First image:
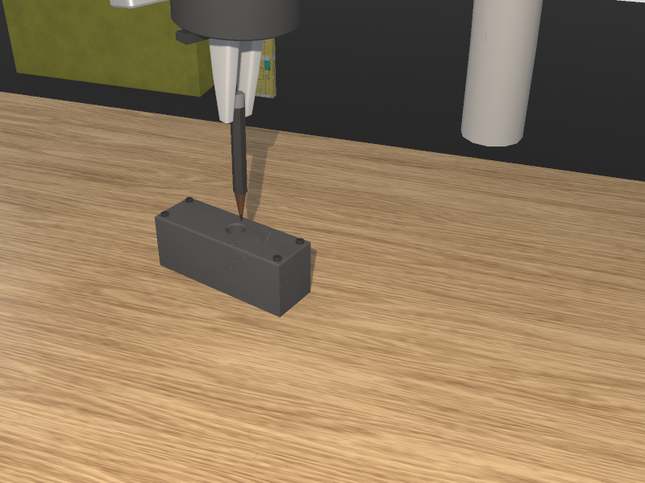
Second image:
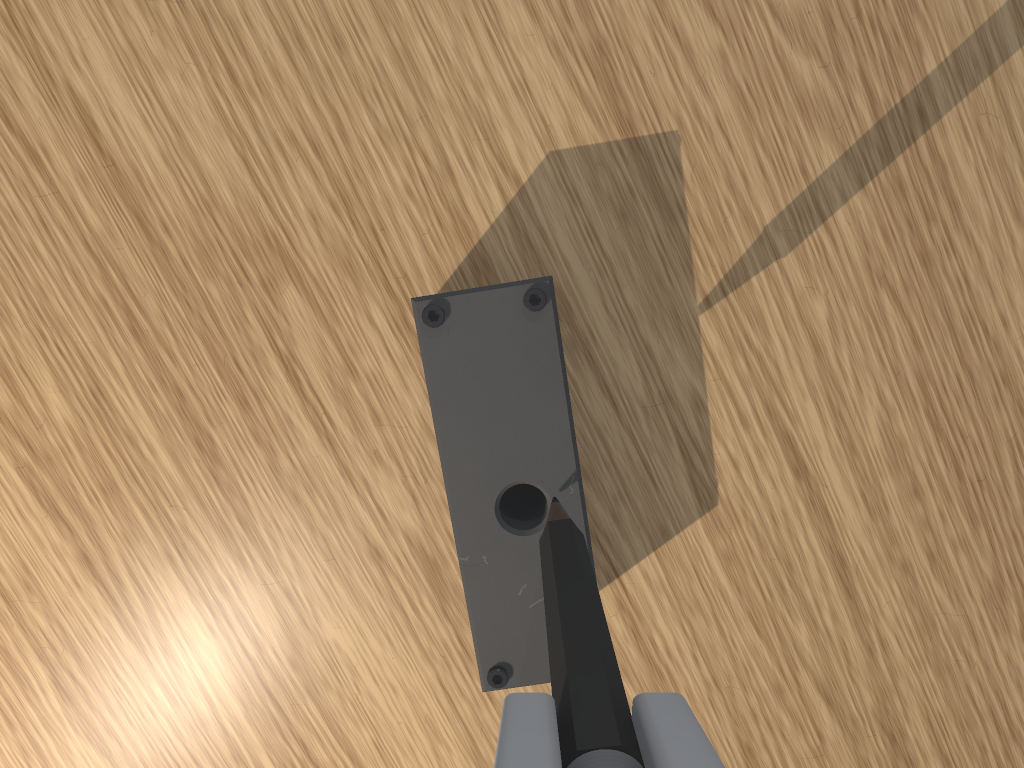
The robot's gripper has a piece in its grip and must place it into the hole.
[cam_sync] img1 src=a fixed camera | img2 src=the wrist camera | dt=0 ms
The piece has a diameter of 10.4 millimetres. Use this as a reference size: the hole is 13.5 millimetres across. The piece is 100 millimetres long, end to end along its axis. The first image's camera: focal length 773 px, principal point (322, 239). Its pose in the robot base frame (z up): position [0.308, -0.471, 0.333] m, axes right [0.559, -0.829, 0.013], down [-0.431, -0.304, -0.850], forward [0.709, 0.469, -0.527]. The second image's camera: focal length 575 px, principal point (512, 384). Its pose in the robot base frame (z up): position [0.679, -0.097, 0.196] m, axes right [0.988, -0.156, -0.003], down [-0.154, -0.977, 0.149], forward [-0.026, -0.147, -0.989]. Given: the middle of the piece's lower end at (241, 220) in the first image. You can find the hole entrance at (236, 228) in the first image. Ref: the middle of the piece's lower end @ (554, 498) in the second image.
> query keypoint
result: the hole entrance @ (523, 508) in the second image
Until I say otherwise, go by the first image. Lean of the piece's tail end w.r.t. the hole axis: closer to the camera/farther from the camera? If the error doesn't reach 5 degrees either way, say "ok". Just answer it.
ok

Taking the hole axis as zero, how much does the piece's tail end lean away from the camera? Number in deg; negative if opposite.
-1
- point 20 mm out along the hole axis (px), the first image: (234, 204)

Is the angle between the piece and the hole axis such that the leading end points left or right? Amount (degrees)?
left, 1 degree
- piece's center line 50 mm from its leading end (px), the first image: (239, 159)
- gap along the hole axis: 1.8 mm
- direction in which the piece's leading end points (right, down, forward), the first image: [-0.03, 0.84, 0.55]
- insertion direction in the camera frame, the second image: [0.00, -0.15, 0.99]
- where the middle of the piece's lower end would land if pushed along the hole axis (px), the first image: (241, 222)

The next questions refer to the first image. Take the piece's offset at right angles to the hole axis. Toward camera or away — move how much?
8.2 mm toward the camera.

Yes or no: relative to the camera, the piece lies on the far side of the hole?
Yes
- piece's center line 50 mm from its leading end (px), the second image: (571, 598)
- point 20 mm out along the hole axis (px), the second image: (524, 538)
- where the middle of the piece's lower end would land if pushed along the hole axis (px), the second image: (554, 496)
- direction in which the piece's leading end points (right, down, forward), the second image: [0.01, -0.17, 0.98]
